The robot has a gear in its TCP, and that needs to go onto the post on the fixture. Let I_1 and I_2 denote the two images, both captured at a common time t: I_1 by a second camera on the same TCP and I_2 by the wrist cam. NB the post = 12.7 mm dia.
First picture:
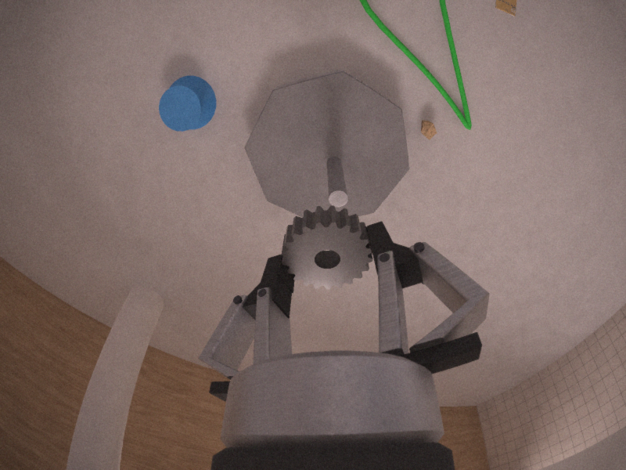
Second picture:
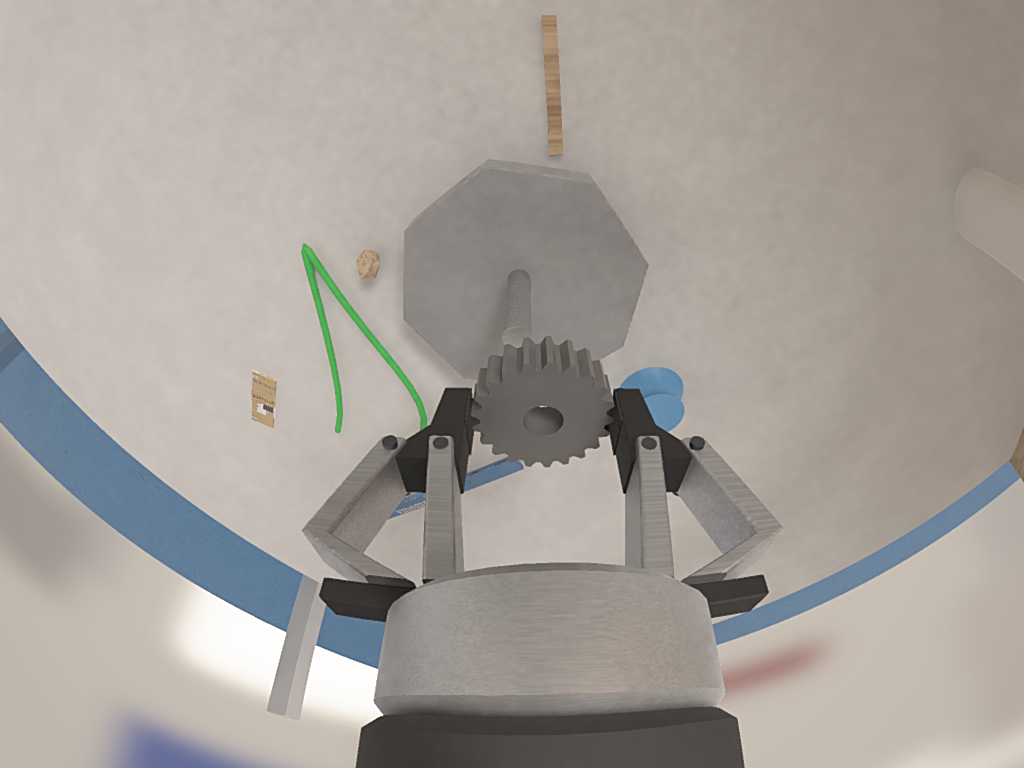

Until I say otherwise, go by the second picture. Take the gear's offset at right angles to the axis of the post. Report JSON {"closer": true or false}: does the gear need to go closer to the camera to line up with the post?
{"closer": false}
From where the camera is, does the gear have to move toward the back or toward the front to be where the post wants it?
back
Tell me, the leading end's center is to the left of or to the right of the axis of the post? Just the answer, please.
right
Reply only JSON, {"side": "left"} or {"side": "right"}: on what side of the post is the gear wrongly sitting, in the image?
{"side": "right"}
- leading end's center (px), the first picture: [326, 241]
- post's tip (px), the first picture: [338, 199]
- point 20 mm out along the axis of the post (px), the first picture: [340, 216]
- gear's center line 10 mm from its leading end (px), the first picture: [327, 253]
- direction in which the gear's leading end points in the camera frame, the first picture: [0.02, -0.62, 0.78]
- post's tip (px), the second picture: [516, 338]
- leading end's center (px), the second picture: [542, 392]
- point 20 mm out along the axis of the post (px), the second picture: [515, 366]
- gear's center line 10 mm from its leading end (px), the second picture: [542, 411]
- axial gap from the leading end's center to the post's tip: 37 mm
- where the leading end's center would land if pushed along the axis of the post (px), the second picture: [539, 335]
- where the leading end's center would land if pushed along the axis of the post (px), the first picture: [325, 205]
